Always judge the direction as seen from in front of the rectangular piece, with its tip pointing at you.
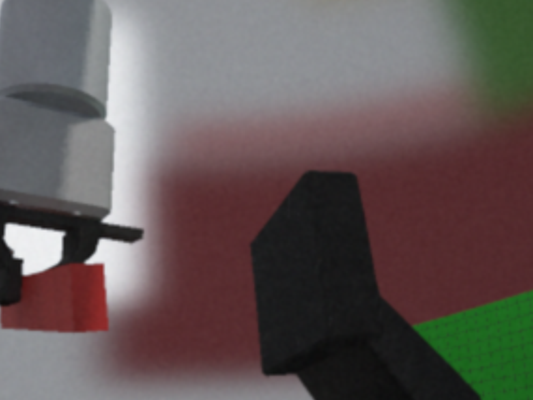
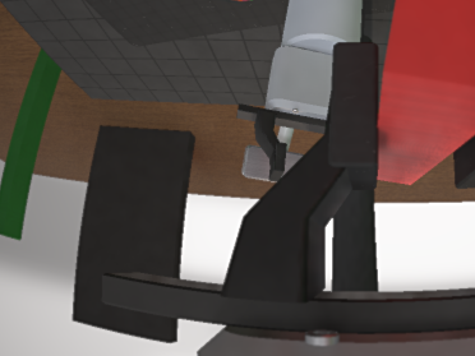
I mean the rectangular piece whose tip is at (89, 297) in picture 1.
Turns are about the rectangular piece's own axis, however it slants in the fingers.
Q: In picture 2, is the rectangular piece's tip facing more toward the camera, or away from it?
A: away
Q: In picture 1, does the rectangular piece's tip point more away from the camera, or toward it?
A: toward
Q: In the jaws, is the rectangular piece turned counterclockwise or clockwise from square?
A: counterclockwise
